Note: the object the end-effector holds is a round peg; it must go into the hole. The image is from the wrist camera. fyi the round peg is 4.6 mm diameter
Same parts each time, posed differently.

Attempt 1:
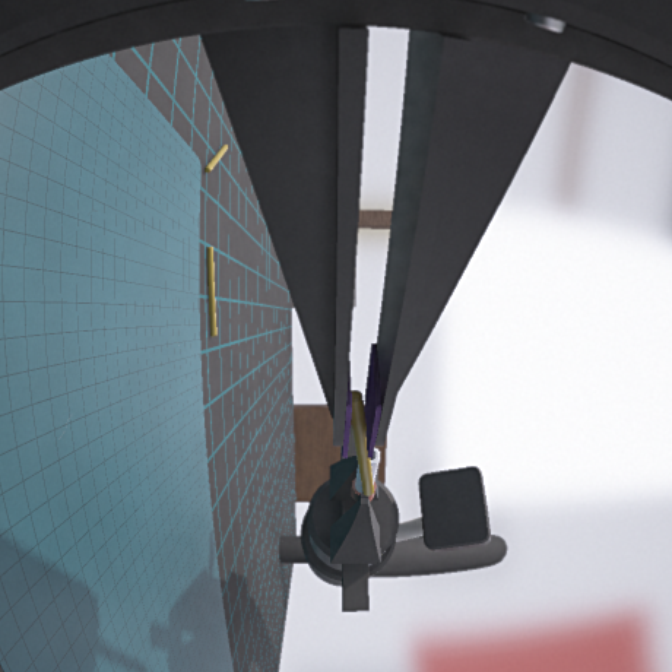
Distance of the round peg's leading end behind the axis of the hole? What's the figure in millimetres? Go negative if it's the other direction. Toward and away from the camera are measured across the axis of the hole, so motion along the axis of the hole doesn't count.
-17

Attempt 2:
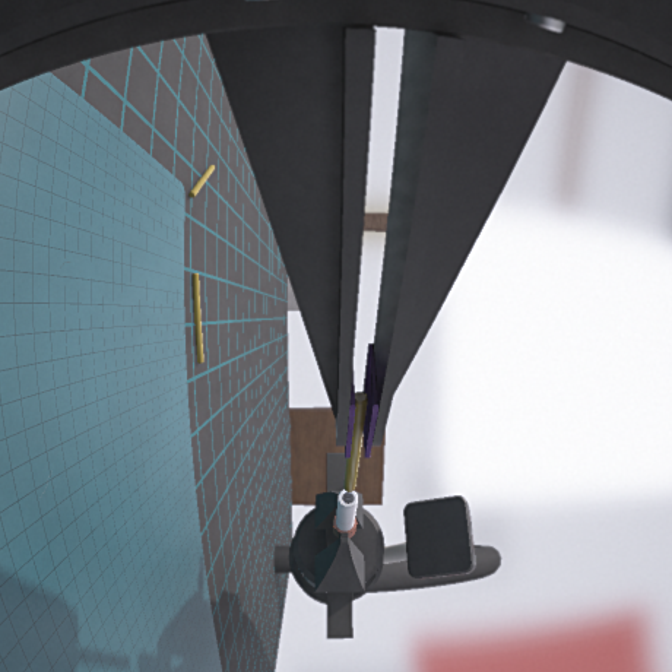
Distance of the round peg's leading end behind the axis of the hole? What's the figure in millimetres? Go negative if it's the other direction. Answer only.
0
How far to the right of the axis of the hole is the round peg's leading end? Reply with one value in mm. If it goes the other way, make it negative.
0

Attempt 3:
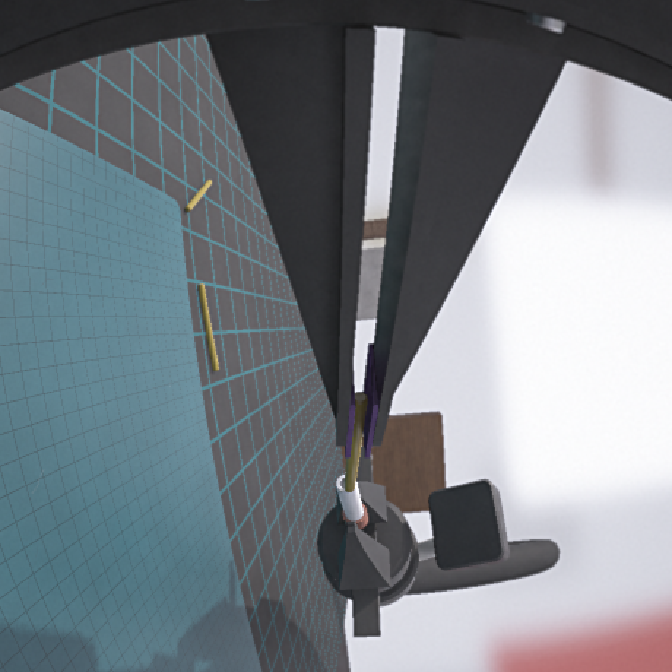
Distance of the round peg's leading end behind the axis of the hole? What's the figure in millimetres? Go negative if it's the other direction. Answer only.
-3
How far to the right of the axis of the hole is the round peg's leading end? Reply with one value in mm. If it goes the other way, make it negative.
1

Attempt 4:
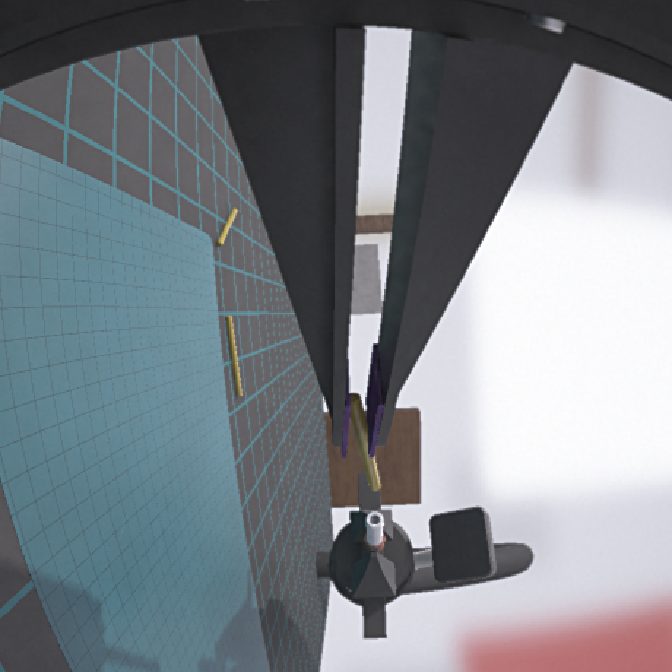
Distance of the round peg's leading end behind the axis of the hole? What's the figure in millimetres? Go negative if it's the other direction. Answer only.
-2
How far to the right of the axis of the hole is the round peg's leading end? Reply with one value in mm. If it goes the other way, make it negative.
0
